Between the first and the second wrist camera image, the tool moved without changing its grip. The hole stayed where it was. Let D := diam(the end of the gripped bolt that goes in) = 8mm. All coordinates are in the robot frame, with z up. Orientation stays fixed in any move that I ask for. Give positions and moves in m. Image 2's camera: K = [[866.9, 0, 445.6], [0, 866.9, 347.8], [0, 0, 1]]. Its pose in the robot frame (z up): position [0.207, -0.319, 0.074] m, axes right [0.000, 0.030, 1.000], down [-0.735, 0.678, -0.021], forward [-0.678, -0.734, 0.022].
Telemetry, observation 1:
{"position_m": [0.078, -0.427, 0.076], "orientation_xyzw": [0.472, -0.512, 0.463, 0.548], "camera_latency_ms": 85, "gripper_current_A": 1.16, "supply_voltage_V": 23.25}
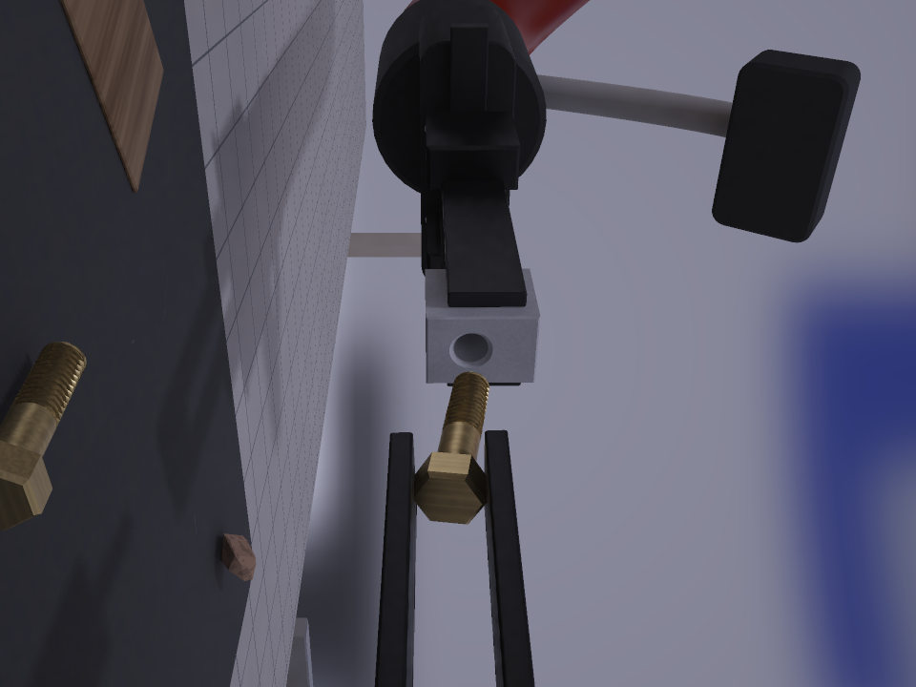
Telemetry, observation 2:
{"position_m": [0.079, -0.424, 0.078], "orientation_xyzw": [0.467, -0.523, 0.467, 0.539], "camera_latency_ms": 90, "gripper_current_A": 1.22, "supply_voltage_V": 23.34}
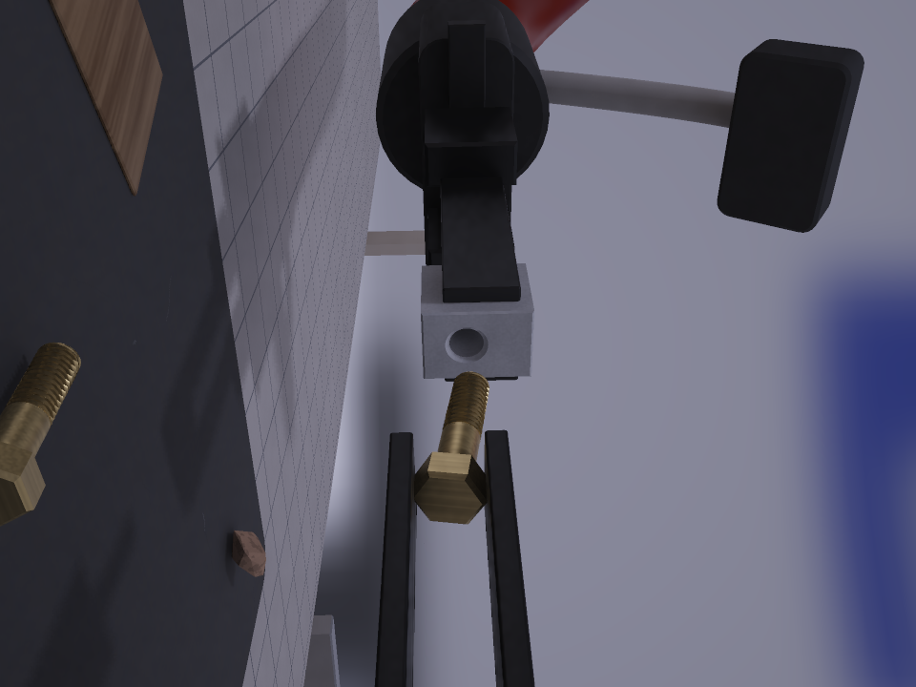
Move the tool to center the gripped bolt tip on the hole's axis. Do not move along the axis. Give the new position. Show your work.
Now at [0.079, -0.424, 0.078]
Move by [-0.010, 0.001, 0.000]
x: 0.079 - 0.010 = 0.069
y: -0.424 + 0.001 = -0.423
z: 0.078 + 0.000 = 0.078
=> [0.069, -0.423, 0.078]
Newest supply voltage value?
23.34 V
